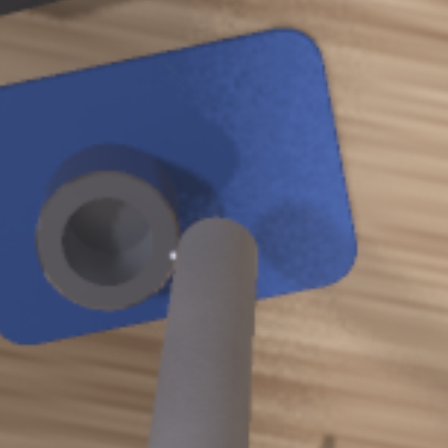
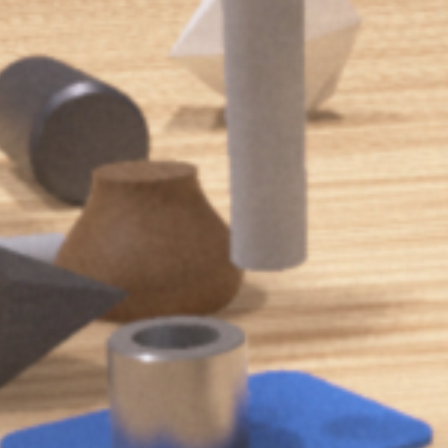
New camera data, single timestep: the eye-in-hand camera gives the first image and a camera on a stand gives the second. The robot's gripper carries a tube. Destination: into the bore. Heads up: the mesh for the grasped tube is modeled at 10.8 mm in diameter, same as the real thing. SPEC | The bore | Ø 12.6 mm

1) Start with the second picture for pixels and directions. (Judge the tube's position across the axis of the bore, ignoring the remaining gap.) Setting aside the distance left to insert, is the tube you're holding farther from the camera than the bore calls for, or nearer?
Farther
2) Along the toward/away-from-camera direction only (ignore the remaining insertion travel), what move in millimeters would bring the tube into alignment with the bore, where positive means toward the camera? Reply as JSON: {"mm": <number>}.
{"mm": 6.4}
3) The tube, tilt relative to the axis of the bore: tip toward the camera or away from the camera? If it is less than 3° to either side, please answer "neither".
away
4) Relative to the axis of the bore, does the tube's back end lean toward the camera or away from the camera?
toward
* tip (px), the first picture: [217, 254]
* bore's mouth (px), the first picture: [107, 242]
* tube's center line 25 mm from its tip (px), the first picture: [208, 340]
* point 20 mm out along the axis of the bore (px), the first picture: [102, 286]
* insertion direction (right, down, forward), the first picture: [0.00, -0.31, 0.95]
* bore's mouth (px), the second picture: [176, 336]
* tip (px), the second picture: [270, 257]
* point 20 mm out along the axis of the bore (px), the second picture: [171, 197]
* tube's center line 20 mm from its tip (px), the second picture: [266, 122]
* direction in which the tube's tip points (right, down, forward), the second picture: [0.09, 0.89, 0.45]
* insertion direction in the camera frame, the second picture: [0.06, 0.95, 0.32]
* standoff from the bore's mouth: 9.4 mm
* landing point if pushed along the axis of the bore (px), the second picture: [271, 320]
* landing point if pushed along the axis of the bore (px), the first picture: [215, 235]
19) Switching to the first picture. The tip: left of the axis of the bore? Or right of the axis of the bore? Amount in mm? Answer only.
14.9 mm right
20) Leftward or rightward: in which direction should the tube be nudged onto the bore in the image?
Leftward
